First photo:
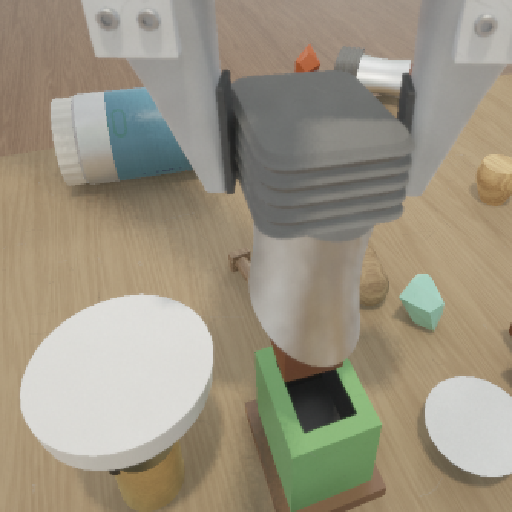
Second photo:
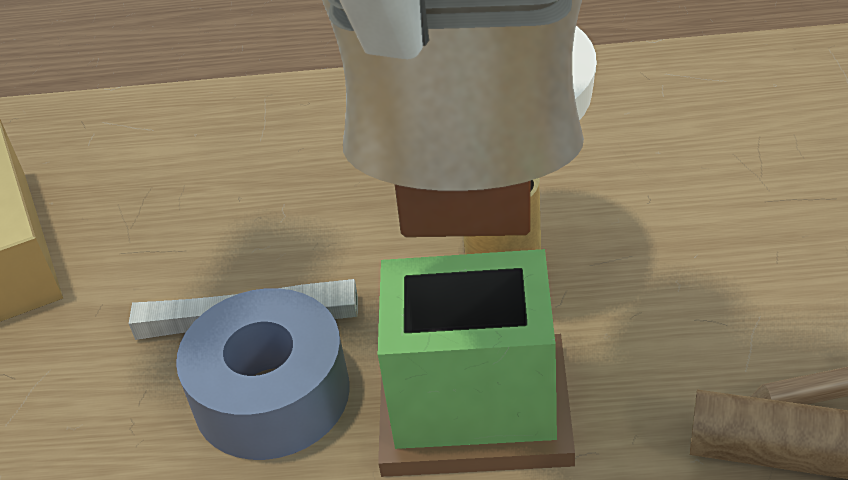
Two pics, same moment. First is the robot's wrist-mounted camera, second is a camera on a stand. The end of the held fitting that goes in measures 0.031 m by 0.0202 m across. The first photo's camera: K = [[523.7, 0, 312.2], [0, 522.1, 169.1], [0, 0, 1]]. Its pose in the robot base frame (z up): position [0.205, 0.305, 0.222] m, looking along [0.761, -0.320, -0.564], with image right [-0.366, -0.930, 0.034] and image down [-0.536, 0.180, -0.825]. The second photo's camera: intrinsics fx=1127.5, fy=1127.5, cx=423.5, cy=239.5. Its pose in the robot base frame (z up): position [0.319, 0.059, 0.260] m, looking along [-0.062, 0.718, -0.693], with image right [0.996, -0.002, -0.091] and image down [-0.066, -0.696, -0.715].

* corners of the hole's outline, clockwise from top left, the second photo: (404, 275), (522, 267), (527, 326), (403, 333)
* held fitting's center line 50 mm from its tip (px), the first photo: (306, 225)
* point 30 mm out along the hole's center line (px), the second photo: (456, 215)
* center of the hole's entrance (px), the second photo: (464, 299)

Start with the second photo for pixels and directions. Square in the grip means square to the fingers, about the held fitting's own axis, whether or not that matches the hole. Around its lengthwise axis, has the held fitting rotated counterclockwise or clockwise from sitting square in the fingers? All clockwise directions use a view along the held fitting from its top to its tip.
counterclockwise
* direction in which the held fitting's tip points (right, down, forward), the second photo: [0.07, 0.69, 0.72]

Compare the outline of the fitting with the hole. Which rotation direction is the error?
Clockwise

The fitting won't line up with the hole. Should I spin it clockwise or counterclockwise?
Spin it 3° counterclockwise.
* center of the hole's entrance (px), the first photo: (314, 385)
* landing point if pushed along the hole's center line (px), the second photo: (473, 283)
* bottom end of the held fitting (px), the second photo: (466, 208)

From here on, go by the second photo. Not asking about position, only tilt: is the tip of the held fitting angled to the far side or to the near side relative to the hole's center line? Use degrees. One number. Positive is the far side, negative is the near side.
2
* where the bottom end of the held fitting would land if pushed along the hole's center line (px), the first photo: (298, 384)

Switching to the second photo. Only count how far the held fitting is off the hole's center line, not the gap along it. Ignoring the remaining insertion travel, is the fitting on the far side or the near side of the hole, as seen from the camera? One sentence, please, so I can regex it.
It is on the far side.

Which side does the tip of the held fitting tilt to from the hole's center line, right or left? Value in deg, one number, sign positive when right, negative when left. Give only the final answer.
-1
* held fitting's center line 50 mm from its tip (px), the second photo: (455, 41)
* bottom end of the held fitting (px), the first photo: (299, 338)
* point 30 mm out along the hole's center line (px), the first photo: (317, 333)

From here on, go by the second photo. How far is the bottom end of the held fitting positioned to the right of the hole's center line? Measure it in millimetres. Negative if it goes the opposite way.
2.7

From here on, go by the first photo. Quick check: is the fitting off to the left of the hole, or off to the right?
It's off to the left.

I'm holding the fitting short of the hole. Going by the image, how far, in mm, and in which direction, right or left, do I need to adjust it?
6.2 mm, right

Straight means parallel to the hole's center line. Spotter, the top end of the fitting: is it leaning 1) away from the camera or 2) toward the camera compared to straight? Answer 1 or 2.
1

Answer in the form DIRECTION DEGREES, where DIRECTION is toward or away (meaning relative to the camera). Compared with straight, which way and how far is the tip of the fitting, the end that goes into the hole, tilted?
toward 2
